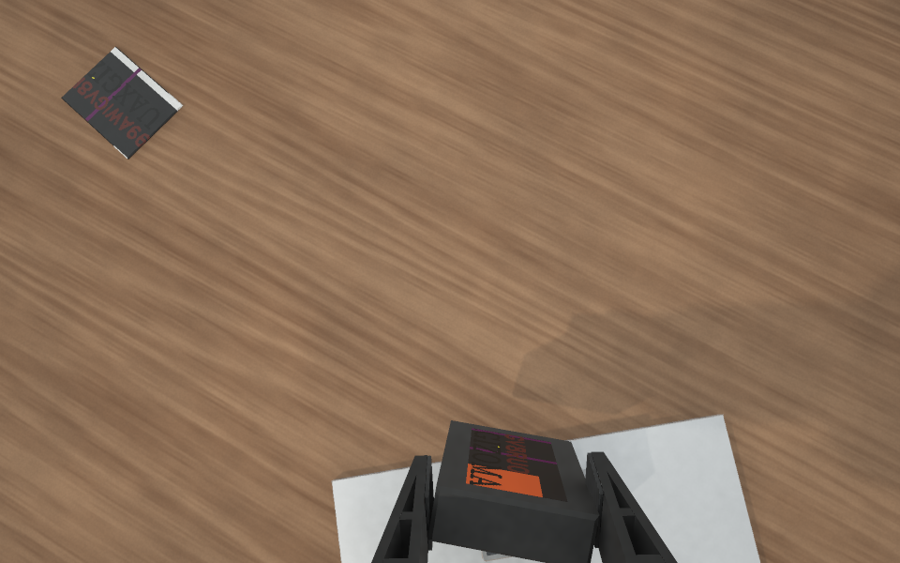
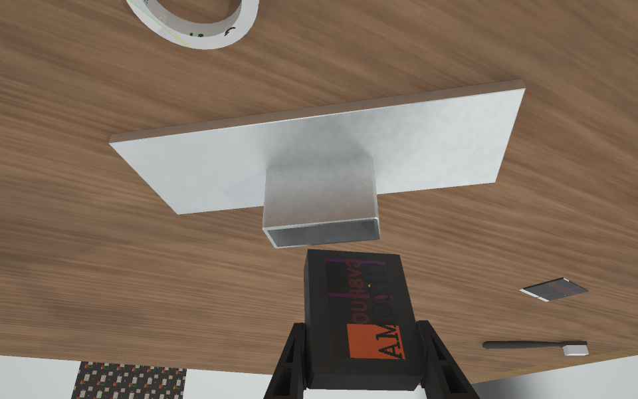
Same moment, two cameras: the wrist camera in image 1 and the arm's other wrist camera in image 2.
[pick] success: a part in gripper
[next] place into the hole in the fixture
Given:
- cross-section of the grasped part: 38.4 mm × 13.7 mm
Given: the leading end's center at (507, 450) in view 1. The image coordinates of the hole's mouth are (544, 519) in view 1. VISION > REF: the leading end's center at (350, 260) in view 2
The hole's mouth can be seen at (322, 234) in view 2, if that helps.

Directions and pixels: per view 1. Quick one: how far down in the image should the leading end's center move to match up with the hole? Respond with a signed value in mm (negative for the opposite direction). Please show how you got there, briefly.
Leading end at (507, 450), hole at (544, 519)
Gap along the axis ≈ 1.8 mm
Pushed straight in, it lands at (506, 450)
Its miss has a component of 69.8 px up in the image
Scale that way ≈ 3.29 px/mm
Offset = 69.8 / 3.29 = 21.2 mm
Final answer: 21.2

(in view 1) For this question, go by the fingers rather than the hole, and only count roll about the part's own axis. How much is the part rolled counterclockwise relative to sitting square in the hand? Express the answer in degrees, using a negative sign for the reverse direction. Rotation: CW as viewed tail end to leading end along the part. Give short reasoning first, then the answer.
Across its leading end, its midline runs from (451, 440) to (563, 460)
Square in the fingers, that would run from (450, 450) to (564, 450)
So it's rolled about 11° clockwise
Final answer: -11

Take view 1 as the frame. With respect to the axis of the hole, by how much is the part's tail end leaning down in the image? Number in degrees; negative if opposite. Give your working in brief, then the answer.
Leading end at (507, 450)
50 mm back along its center line: (512, 527)
If it were straight, that would be at (520, 467)
The difference has a component of 60.8 px down in the image
At about 4.47 px/mm, that's 60.8 / 4.47 = 13.6 mm
Its tail end leans asin(13.6 / 50) = 16° that way, so its leading end points up in the image
Final answer: 16

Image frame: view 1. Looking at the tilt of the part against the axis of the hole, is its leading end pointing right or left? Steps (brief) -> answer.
Leading end at (507, 450)
50 mm back along its center line: (512, 527)
If it were straight, that would be at (520, 467)
The difference has a component of 9.0 px left
At about 4.26 px/mm, that's 9.0 / 4.26 = 2.1 mm
Its tail end leans asin(2.1 / 50) = 2° that way, so its leading end points right
Final answer: Right

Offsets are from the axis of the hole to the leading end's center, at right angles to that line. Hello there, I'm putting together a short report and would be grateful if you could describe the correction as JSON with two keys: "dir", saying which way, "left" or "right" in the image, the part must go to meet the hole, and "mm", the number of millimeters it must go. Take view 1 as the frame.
{"dir": "right", "mm": 11.6}

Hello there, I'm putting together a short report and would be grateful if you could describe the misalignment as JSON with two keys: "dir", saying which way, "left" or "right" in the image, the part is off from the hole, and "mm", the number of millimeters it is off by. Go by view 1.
{"dir": "left", "mm": 11.6}

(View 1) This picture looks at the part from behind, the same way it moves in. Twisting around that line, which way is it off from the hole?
Clockwise.
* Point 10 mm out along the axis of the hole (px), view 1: (549, 526)
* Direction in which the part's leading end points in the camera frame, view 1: [0.07, -0.08, 0.99]
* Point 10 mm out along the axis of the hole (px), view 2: (323, 259)
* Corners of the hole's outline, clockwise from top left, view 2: (266, 230), (373, 220), (376, 238), (277, 247)
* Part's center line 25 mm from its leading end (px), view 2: (357, 312)
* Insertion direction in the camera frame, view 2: [-0.01, -0.86, 0.52]
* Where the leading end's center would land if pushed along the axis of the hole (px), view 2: (350, 256)

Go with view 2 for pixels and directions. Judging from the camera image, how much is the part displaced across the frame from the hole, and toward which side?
10.8 mm toward the right

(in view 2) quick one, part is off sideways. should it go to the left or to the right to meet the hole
to the left

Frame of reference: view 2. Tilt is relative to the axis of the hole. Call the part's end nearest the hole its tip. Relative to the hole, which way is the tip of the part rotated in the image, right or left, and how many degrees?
Left, 3 degrees

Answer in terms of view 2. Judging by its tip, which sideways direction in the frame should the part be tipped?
Right

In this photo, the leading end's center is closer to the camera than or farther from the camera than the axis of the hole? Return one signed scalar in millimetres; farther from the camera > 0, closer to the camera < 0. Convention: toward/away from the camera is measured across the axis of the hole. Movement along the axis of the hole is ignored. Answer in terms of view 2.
21.6
